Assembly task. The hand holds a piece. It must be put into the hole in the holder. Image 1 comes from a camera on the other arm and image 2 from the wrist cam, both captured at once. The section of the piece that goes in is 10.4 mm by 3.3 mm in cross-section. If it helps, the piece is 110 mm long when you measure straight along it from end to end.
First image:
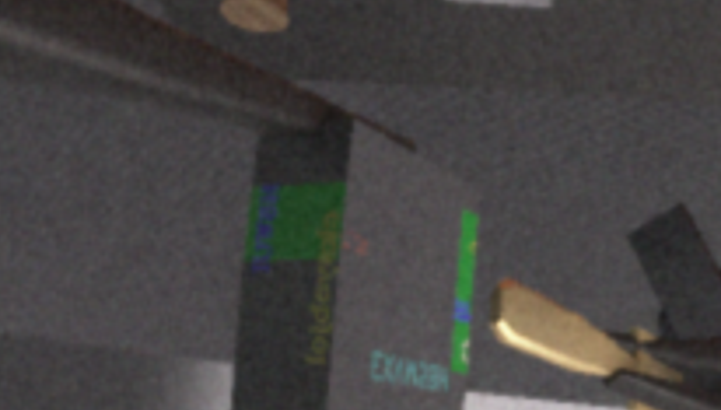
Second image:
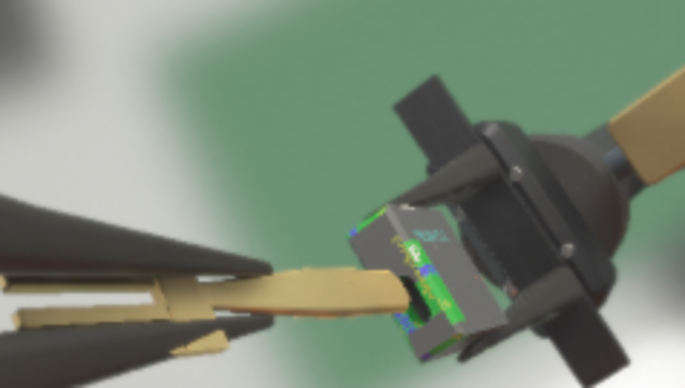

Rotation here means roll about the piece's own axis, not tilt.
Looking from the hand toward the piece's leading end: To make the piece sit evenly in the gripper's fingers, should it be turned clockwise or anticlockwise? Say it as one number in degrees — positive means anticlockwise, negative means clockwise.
-29
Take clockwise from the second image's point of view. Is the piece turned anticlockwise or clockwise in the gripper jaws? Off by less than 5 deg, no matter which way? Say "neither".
Anticlockwise
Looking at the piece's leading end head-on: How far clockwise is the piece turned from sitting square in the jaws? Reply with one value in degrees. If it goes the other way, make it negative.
29
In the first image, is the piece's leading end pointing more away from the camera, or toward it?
Toward
